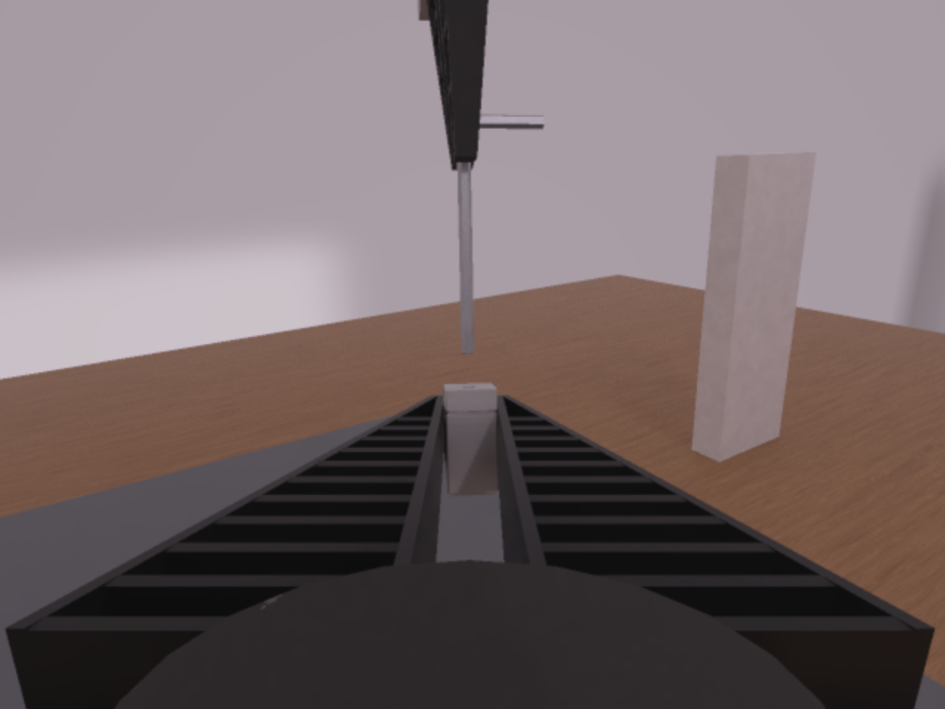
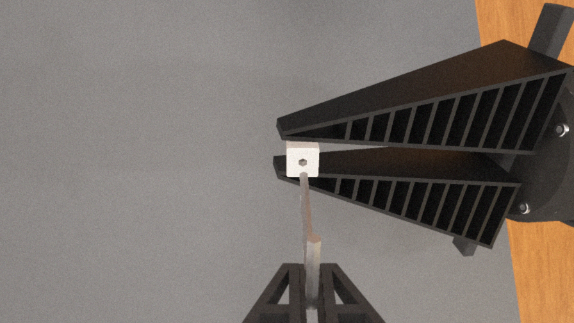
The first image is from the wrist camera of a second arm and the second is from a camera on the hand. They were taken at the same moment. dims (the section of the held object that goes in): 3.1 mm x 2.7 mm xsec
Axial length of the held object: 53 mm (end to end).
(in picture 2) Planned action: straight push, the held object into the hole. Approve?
Yes. It's lined up and straight, so guide it straight in.
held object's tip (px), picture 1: x=468, y=353
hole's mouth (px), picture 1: x=469, y=386
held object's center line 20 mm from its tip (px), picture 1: x=466, y=265
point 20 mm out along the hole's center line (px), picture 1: x=467, y=299
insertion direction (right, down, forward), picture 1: [0.02, 1.00, 0.07]
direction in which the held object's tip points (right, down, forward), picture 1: [0.02, 1.00, 0.07]
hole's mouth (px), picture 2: x=302, y=162
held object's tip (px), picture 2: x=303, y=175
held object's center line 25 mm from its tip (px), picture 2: x=306, y=223
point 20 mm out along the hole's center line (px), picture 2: x=304, y=196
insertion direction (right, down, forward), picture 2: [0.00, -0.51, 0.86]
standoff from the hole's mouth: 7.6 mm
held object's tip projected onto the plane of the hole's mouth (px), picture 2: x=302, y=163
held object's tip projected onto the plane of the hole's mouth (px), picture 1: x=468, y=386
